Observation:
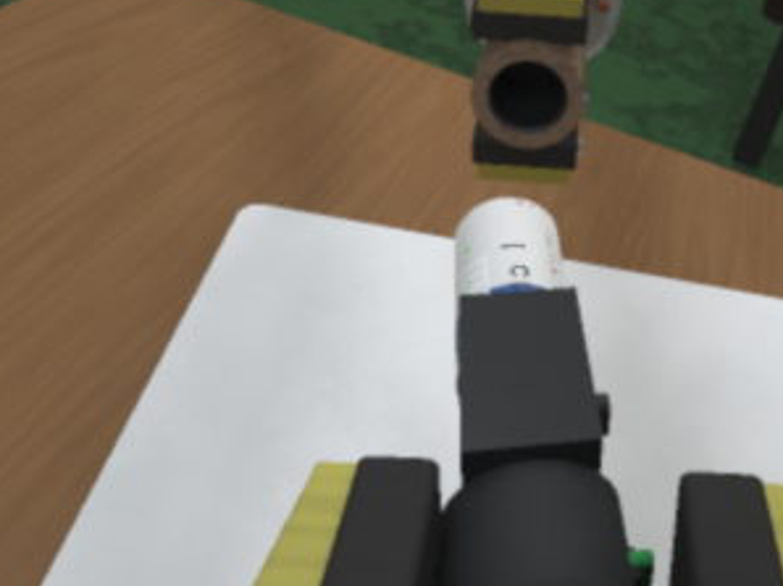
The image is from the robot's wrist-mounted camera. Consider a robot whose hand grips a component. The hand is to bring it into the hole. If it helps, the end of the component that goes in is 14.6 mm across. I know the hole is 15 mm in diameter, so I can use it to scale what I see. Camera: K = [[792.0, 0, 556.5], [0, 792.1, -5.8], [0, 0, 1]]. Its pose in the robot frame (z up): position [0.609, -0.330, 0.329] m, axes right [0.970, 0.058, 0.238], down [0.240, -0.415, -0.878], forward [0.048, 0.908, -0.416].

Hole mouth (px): (527, 97)
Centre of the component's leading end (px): (505, 235)
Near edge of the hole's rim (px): (532, 64)
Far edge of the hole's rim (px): (522, 129)
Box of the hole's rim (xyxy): [491, 64, 564, 130]
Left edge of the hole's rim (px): (491, 92)
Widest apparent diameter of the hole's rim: 73 px
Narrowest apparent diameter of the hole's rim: 66 px
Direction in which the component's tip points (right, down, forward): [-0.12, -0.44, 0.89]
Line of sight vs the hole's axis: 26.7 deg
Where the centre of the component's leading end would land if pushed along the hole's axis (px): (528, 86)
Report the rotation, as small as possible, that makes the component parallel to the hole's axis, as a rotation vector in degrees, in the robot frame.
[-5, -1, -10]
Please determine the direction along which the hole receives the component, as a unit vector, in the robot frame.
[0.00, 1.00, -0.10]
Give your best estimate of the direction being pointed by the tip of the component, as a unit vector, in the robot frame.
[-0.18, 0.98, -0.01]
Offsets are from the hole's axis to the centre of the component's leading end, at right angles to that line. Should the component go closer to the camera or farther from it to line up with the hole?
Farther
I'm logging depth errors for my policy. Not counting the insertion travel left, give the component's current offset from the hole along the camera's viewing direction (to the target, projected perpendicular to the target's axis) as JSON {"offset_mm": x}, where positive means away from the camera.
{"offset_mm": -2.6}
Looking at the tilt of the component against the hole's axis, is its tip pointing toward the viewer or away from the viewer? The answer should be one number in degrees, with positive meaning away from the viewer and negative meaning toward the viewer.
-6.1
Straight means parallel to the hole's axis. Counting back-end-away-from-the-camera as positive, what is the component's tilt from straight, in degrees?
6.1 degrees
